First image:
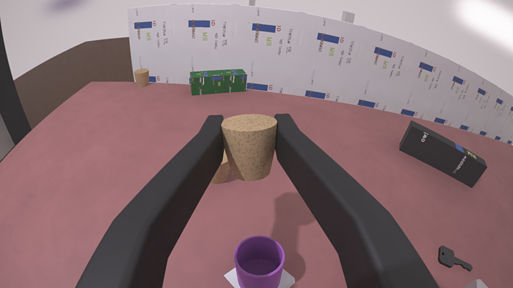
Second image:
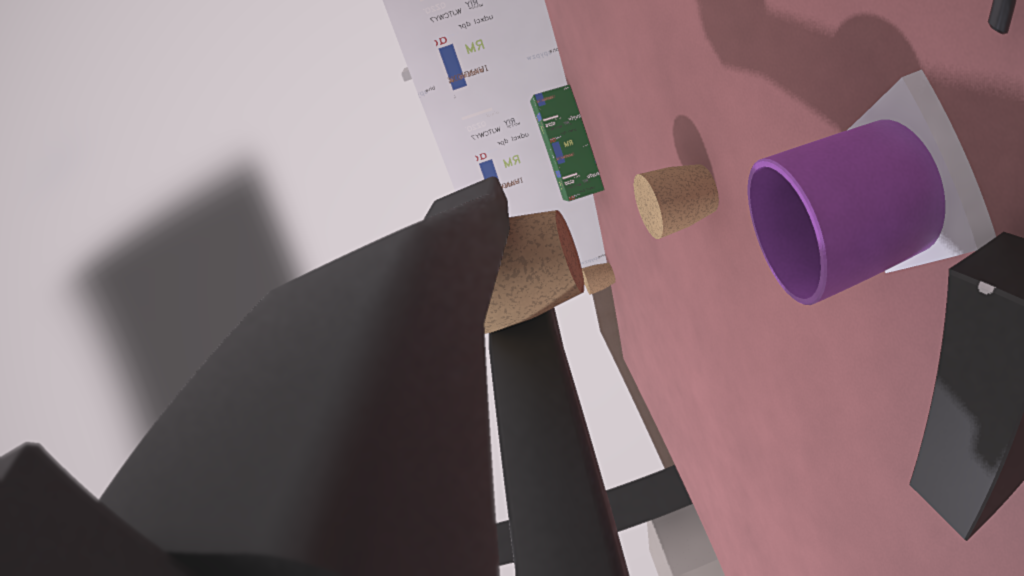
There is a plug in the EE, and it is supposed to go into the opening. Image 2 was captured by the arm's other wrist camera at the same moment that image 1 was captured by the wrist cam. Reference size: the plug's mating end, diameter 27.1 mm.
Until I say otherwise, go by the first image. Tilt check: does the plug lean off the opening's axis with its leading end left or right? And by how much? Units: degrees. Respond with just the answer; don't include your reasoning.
Right, 1°
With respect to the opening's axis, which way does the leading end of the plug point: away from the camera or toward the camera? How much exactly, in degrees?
Toward, 8°
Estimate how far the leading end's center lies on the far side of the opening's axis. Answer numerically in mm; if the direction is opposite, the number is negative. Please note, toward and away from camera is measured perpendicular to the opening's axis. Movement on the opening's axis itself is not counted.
+29.3
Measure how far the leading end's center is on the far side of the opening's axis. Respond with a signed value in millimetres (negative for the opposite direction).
+29.3
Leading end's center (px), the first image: (251, 170)
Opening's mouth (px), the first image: (259, 255)
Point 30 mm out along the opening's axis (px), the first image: (260, 225)
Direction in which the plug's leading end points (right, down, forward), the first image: [0.03, 0.92, 0.40]
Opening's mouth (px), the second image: (782, 233)
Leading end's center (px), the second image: (570, 251)
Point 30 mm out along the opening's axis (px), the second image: (648, 284)
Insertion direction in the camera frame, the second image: [0.92, -0.34, -0.18]
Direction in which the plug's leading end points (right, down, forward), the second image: [0.91, -0.28, -0.30]
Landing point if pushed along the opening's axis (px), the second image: (723, 195)
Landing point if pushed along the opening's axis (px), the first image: (252, 218)
